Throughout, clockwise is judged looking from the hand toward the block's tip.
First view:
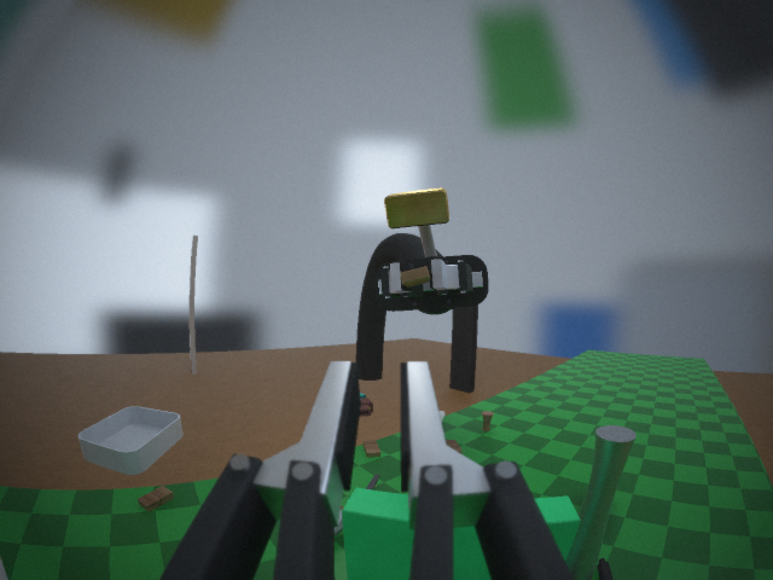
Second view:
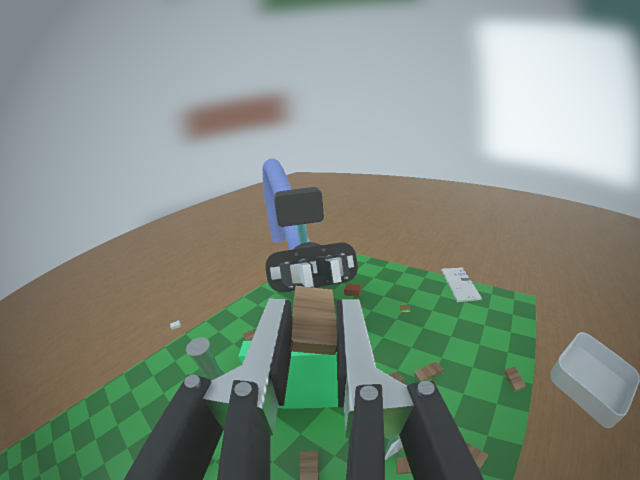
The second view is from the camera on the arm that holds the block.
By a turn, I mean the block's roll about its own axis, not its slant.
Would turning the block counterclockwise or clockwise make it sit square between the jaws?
counterclockwise

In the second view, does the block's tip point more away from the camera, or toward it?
away
